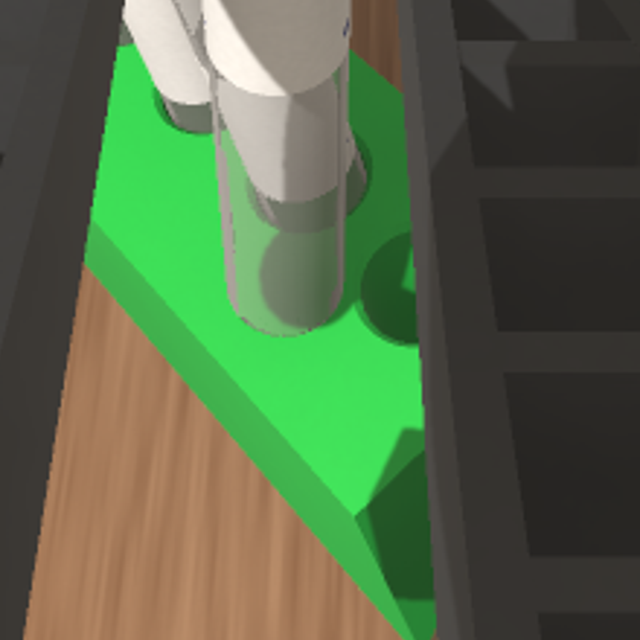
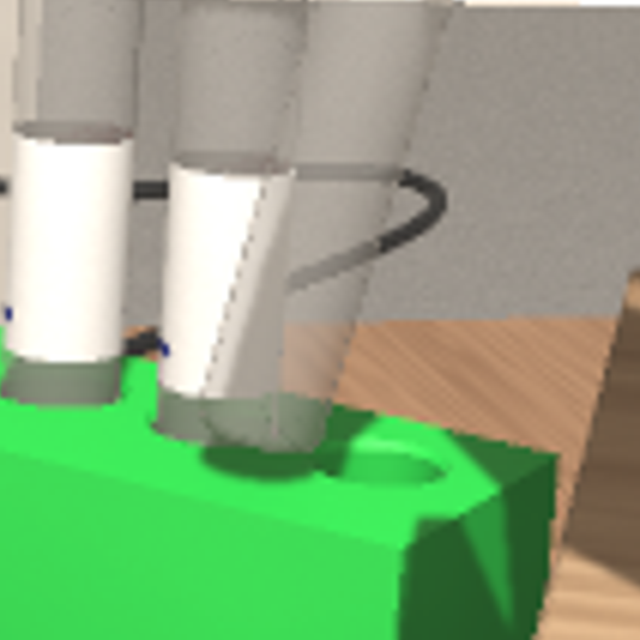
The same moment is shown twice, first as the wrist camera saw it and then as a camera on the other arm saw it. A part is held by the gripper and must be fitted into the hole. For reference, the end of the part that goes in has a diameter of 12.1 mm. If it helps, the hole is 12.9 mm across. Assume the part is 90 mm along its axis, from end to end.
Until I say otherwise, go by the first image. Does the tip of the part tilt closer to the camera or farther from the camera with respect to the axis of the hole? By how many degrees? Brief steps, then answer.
Tip at (285, 284)
30 mm back along its center line: (280, 127)
If it were straight, that would be at (211, 121)
The difference has a component of 27.4 px closer to the camera
At about 9.05 px/mm, that's 27.4 / 9.05 = 3.0 mm
Its top leans asin(3.0 / 30) = 6° that way, so its tip points farther from the camera
So: farther, 6 deg
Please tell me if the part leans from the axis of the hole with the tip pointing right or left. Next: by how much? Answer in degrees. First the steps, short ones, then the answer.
Tip at (285, 284)
30 mm back along its center line: (280, 127)
If it were straight, that would be at (211, 121)
The difference has a component of 62.9 px right
At about 11.15 px/mm, that's 62.9 / 11.15 = 5.6 mm
Its top leans asin(5.6 / 30) = 11° that way, so its tip points left
So: left, 11 deg
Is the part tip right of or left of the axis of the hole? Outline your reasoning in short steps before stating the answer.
Tip at (285, 284), hole at (419, 281)
Gap along the axis ≈ 4.1 mm
Pushed straight in, it lands at (294, 304)
Its miss has a component of 125.3 px left
Scale that way ≈ 9.67 px/mm
Offset = 125.3 / 9.67 = 13.0 mm
So: left
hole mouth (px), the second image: (378, 462)
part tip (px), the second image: (256, 432)
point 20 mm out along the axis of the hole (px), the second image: (395, 264)
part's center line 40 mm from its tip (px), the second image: (375, 30)
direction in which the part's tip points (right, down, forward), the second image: [-0.30, 0.94, 0.18]
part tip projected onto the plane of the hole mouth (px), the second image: (253, 473)
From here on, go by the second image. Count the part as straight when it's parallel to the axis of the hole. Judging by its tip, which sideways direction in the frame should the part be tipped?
Right
